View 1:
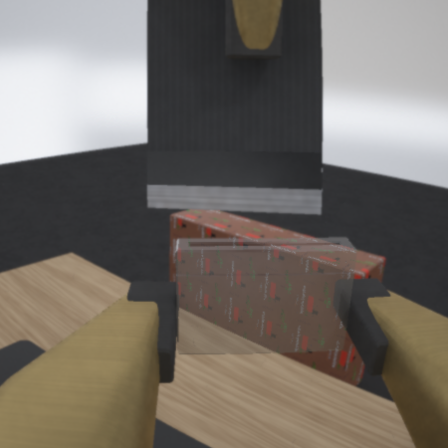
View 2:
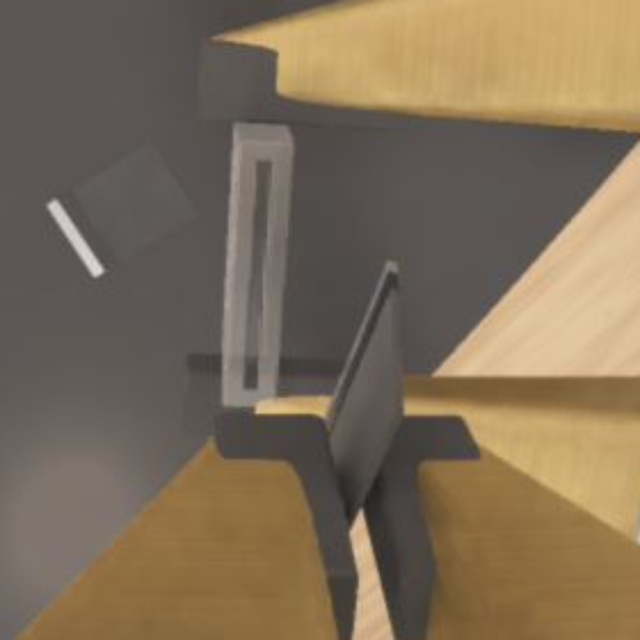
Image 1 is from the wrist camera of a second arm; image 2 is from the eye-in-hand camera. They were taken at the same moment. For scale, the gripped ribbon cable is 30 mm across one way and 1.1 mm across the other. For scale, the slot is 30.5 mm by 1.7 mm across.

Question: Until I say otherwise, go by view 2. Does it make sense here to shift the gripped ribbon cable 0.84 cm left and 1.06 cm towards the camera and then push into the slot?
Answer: No. Swing the gripped ribbon cable's rear end 8 degrees right, pivoting on its leading end. Turn it 16 degrees counterclockwise, as seen from its rear end. Then make that move, and push it straight in.
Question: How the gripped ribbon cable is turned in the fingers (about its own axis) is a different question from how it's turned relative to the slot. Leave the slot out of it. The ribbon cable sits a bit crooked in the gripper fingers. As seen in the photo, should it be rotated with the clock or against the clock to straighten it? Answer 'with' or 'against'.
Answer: against
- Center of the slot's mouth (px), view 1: (266, 243)
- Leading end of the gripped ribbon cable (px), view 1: (231, 210)
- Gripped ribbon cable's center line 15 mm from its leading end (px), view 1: (232, 120)
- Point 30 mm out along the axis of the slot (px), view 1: (272, 90)
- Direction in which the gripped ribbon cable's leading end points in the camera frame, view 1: [0.00, 0.99, 0.14]
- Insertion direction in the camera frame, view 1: [0.00, 0.96, 0.28]
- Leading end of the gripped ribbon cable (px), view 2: (347, 372)
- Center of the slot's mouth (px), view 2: (257, 280)
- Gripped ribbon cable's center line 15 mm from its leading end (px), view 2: (344, 424)
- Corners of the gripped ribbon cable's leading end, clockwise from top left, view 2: (387, 261), (396, 264), (309, 474), (301, 471)
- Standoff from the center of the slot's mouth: 1.03 cm
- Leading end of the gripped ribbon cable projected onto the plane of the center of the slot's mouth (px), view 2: (338, 341)
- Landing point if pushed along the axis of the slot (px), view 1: (230, 266)
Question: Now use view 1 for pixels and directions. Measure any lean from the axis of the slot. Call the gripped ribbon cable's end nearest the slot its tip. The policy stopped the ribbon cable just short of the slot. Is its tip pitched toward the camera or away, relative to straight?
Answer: Its tip is pitched toward the camera.
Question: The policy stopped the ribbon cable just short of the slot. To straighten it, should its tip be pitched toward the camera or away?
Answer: Its tip should be pitched away from the camera.
